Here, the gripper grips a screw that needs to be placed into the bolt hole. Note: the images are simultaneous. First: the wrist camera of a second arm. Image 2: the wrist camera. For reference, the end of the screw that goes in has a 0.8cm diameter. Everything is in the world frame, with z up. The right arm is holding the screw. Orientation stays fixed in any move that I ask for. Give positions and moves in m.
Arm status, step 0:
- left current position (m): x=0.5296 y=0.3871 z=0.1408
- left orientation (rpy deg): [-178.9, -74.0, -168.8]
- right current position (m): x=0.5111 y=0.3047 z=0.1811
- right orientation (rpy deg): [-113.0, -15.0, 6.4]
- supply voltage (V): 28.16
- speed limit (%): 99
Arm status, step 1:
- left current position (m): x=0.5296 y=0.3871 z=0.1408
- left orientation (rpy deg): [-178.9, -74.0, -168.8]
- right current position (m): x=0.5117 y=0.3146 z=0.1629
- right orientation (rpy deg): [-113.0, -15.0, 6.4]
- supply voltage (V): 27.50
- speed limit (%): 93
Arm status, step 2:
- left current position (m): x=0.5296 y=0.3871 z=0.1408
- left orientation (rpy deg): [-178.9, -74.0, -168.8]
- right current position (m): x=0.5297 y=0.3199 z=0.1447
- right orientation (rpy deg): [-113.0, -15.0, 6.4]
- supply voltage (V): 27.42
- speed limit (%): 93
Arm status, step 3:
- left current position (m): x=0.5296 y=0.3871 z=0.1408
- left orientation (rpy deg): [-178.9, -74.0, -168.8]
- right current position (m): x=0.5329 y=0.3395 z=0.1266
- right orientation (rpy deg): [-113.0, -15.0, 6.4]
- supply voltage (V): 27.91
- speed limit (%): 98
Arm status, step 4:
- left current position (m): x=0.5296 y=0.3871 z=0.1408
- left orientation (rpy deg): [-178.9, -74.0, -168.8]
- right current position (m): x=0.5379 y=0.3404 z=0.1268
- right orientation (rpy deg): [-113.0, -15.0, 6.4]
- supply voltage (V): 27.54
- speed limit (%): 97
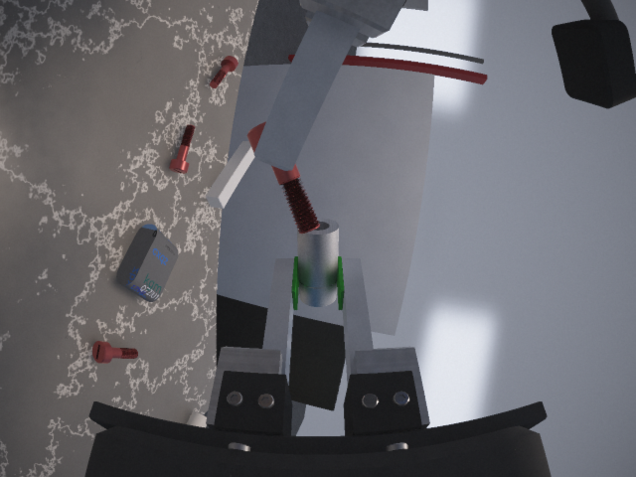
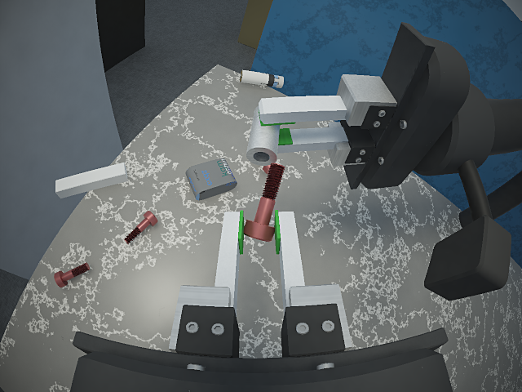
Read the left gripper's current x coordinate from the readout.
0.5296
